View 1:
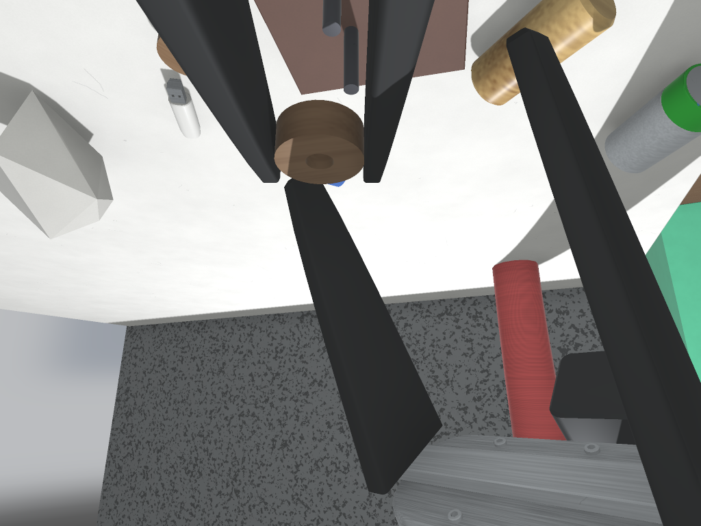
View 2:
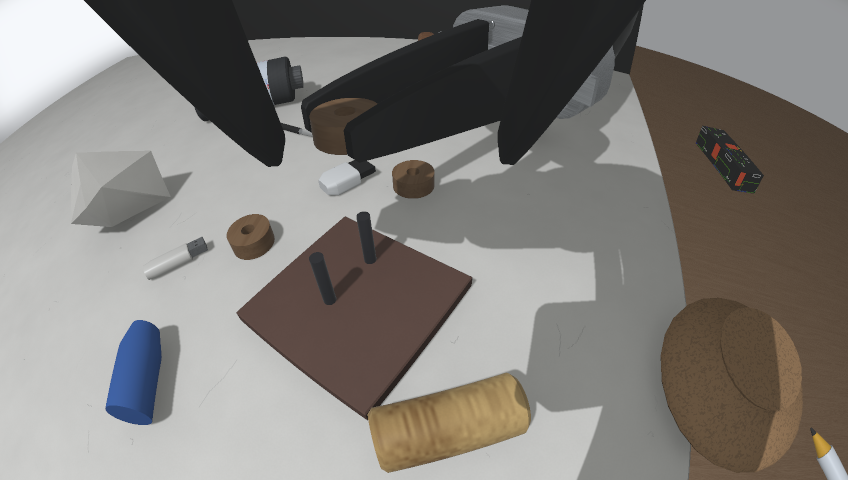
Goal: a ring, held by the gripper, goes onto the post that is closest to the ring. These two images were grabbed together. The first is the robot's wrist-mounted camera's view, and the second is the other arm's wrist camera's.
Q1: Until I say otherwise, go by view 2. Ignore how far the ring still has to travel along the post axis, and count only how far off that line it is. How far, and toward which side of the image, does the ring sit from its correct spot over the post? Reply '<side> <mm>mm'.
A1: left 1.5mm
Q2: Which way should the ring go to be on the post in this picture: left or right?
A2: right
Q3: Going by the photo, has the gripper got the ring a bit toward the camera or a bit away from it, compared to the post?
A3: A bit away from the camera, 2.9 mm.
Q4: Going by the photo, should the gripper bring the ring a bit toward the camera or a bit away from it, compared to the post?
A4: A bit toward the camera, 2.9 mm.
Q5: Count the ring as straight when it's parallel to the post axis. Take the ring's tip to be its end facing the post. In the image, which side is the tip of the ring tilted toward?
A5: Left
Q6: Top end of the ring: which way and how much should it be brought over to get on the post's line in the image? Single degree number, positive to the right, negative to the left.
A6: -2°
